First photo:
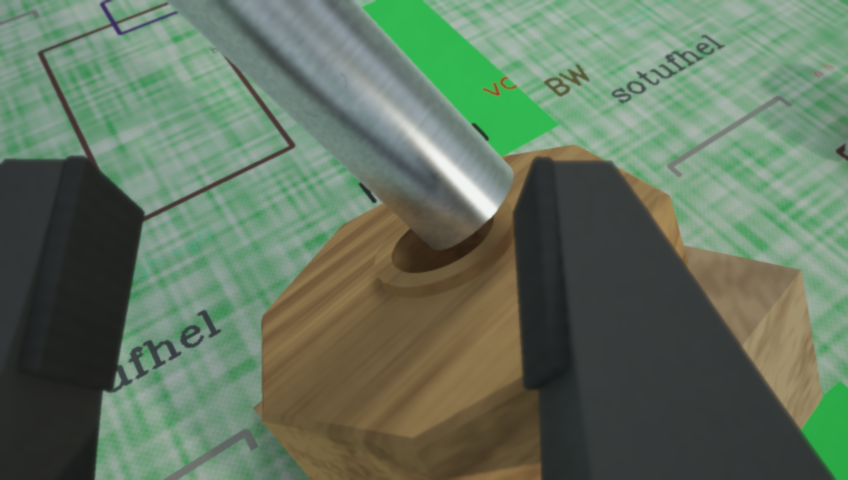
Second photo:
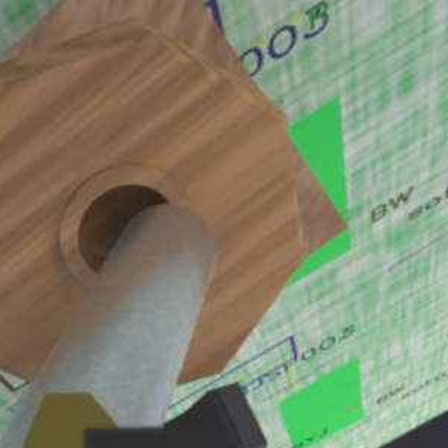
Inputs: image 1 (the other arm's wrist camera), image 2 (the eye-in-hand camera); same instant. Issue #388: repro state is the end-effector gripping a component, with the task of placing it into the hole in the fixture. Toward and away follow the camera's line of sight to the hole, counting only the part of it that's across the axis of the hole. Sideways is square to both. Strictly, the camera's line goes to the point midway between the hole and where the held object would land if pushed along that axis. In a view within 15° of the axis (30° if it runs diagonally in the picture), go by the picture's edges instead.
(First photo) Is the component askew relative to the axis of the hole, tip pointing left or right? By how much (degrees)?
right, 18 degrees

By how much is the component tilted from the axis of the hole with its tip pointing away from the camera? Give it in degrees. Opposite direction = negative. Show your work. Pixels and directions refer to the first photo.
If it were straight, the component would be seen about 63° from end-on
It's seen about 68° from end-on
Its rear end leans 68 - 63 = 5° away from the camera, so its tip points toward the camera
Answer: -5

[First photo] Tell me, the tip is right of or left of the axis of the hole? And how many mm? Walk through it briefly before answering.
Tip at (469, 206), hole at (441, 236)
Gap along the axis ≈ 5.7 mm
Pushed straight in, it lands at (479, 228)
Its miss has a component of 37.8 px right
Scale that way ≈ 4.69 px/mm
Offset = 37.8 / 4.69 = 8.1 mm
Answer: right, 8.1 mm

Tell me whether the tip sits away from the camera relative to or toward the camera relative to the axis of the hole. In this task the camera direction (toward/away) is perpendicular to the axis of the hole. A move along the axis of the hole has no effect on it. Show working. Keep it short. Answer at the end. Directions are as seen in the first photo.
The first photo: tip at (469, 206), hole at (441, 236)
The second photo: tip at (167, 252), hole at (127, 234)
Let g be the gap along the axis, d the offset away from the first photo's camera, and s the offset to the right in the first photo
s ≈ 8.1 mm
In the first photo it looks 2.9 mm out along the axis: 0.88 g + 0.47 d - 0.02 s = 2.9
In the second photo it looks 7.4 mm out along the axis: 0.38 g - 0.91 d + 0.18 s = 7.4
Solving: g = 5.7 mm, d = -4.2 mm
Answer: toward
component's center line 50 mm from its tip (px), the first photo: (282, 20)
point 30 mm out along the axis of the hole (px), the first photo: (379, 115)
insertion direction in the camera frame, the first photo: [0.41, 0.78, 0.46]
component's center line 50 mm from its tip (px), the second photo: (126, 342)
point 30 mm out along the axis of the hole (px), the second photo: (146, 285)
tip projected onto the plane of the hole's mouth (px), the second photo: (163, 243)
